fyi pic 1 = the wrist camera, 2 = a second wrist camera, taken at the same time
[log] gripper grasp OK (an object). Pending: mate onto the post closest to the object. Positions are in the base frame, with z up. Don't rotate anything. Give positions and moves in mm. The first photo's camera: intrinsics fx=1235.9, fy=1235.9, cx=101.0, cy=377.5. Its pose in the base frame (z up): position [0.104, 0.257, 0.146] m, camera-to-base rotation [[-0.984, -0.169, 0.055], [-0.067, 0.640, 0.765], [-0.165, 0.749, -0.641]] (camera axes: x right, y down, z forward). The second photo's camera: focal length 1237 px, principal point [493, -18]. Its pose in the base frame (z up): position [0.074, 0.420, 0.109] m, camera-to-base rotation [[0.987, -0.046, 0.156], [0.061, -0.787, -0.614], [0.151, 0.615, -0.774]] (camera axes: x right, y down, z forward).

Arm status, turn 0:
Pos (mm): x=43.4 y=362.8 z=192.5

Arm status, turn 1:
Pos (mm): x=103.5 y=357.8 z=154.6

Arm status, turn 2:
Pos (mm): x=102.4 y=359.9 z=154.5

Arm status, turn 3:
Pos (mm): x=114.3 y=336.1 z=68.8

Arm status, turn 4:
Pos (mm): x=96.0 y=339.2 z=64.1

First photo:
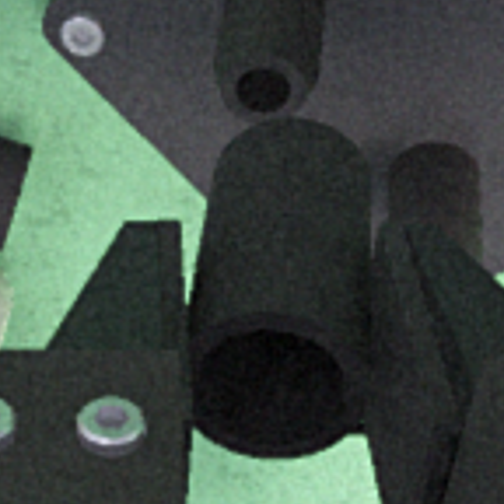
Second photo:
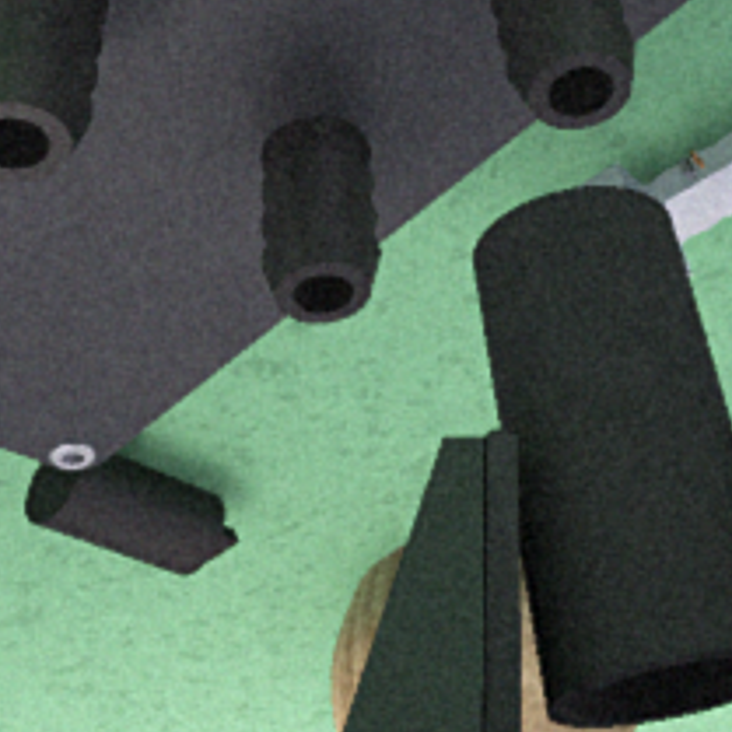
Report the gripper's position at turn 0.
x=43.4 y=362.8 z=192.5
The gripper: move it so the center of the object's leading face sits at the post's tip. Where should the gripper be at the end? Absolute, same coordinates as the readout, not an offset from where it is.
x=100.2 y=339.9 z=47.4
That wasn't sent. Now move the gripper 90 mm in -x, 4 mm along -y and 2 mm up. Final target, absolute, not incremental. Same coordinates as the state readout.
x=6.0 y=335.2 z=66.1
